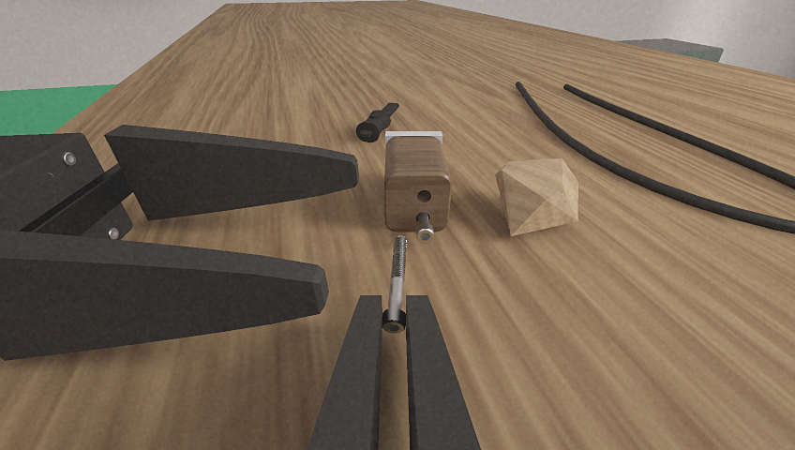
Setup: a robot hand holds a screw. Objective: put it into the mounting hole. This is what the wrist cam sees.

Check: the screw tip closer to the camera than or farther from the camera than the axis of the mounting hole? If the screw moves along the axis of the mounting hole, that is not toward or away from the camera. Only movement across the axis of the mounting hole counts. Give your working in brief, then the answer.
Tip at (400, 239), mounting hole at (424, 196)
Gap along the axis ≈ 28.3 mm
Pushed straight in, it lands at (399, 202)
Its miss has a component of 4.4 px farther from the camera
Scale that way ≈ 1.94 px/mm
Offset = 4.4 / 1.94 = 2.3 mm
Answer: Farther
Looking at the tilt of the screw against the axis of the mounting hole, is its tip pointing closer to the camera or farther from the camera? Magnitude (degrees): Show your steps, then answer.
If it were straight, the screw would be seen about 36° from end-on
It's seen about 47° from end-on
Its back end leans 47 - 36 = 11° farther from the camera, so its tip points closer to the camera
Answer: Closer, 11°
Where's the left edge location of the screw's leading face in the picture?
(394, 239)
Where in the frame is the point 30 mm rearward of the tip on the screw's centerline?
(395, 305)
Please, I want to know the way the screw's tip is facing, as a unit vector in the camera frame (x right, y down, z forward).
[0.07, -0.70, 0.71]
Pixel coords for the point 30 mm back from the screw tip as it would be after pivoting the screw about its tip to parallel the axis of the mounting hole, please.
(402, 294)
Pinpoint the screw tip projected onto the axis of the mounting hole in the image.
(429, 232)
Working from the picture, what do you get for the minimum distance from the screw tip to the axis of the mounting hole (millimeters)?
11.3 mm
